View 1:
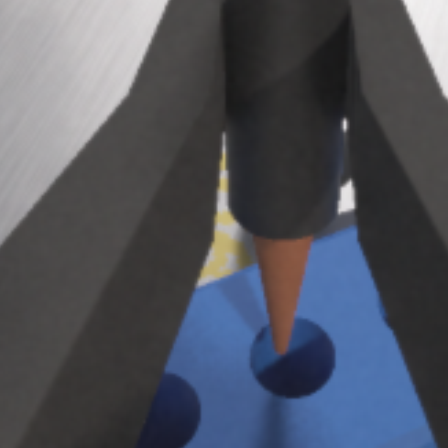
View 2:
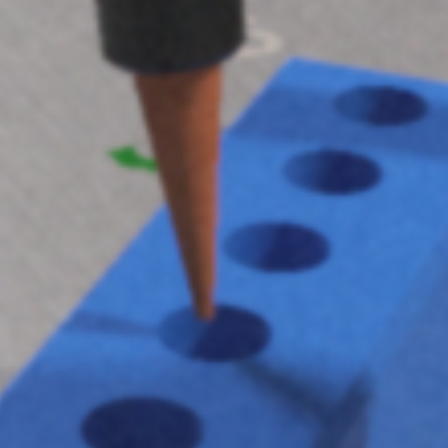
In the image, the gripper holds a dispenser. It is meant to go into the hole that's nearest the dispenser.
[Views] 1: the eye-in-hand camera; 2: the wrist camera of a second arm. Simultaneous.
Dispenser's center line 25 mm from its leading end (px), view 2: [175, 54]

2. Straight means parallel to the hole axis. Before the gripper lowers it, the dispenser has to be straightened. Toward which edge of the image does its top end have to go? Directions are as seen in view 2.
Right

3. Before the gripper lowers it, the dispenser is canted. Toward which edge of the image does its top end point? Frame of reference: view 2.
Left
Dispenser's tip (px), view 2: [204, 317]
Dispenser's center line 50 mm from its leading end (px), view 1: [286, 27]
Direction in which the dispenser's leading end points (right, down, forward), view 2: [0.11, 0.90, 0.42]

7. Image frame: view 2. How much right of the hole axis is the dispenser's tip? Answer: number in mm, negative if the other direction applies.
-1
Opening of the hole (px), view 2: [214, 332]
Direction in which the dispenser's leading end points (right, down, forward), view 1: [-0.01, 0.85, 0.52]
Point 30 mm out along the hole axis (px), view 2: [224, 32]

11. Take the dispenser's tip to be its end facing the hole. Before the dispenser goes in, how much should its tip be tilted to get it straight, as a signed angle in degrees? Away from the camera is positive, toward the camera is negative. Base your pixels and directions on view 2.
+8°
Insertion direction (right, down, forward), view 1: [0.00, 0.73, 0.68]
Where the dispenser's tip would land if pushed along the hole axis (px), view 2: [204, 338]
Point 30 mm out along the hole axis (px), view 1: [293, 223]
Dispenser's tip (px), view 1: [280, 348]
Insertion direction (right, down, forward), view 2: [-0.02, 0.83, 0.55]
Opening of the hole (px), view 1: [292, 356]
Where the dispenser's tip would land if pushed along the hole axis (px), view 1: [280, 357]

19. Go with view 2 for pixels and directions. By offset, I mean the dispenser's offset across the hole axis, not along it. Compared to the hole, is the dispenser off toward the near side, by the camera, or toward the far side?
Toward the near side, 1 mm.

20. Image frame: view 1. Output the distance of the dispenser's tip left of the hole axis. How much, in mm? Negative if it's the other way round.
2
